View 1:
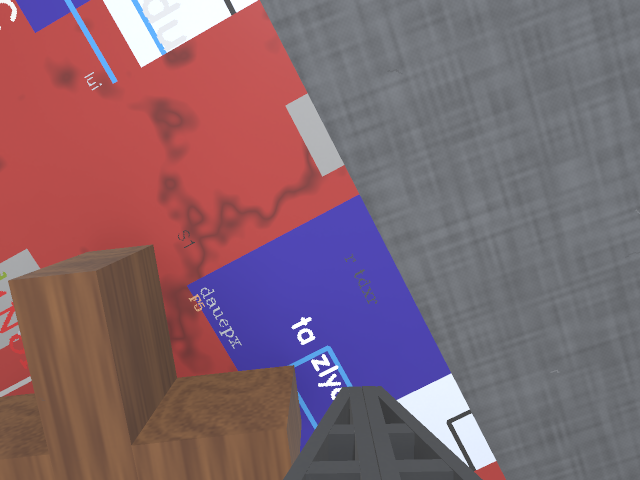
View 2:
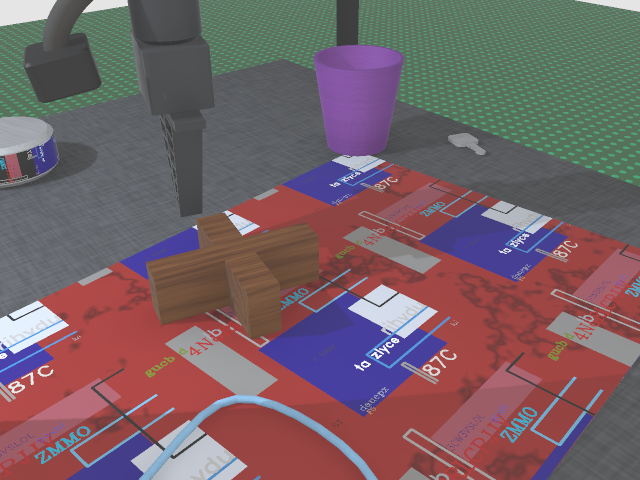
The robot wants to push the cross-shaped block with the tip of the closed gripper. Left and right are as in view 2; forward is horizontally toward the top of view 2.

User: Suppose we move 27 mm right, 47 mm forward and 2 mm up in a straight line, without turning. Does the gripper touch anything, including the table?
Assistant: No.
